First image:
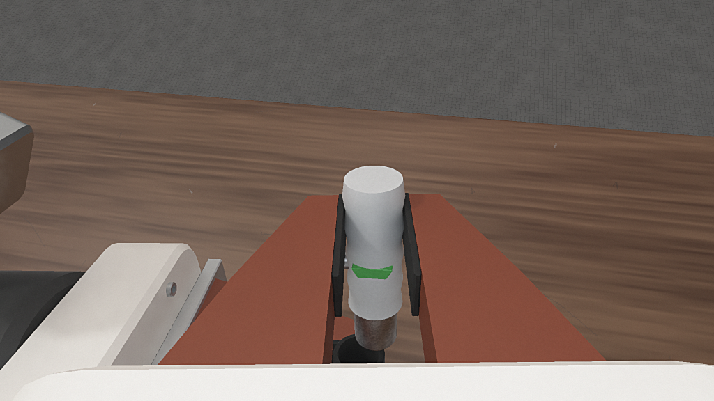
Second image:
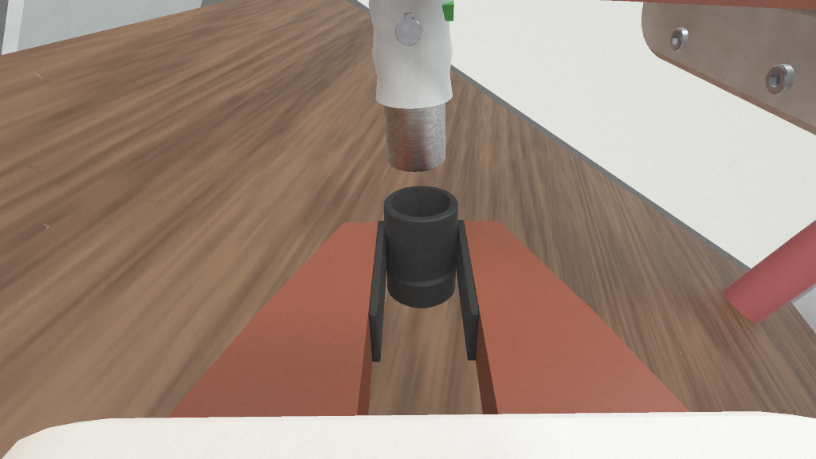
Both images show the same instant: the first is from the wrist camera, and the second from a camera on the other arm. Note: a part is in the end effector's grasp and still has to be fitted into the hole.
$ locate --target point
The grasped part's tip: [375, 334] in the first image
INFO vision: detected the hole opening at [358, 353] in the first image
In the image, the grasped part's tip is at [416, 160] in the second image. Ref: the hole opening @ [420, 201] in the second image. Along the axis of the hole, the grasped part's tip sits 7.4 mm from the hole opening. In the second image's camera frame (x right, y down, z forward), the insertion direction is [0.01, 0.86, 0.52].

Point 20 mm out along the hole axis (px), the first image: [356, 305]
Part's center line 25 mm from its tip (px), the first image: [374, 269]
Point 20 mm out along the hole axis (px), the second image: [420, 110]
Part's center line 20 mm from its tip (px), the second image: [412, 65]
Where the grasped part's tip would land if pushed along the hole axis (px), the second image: [416, 190]
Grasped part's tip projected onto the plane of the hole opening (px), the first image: [375, 351]
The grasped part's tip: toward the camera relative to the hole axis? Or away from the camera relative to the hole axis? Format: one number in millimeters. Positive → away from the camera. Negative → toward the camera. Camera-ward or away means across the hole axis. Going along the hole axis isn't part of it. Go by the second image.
+5
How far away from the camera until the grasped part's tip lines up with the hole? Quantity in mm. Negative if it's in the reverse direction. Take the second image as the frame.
-5
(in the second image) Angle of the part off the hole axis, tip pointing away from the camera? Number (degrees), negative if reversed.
+0.4
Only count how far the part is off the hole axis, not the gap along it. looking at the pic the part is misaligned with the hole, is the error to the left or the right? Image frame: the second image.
to the left
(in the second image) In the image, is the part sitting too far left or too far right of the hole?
Left
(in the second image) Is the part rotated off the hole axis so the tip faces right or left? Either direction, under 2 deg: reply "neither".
neither
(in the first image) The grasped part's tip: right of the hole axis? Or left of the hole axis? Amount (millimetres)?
Right, 5 mm
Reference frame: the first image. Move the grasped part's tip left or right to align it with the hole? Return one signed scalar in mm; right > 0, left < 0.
-5
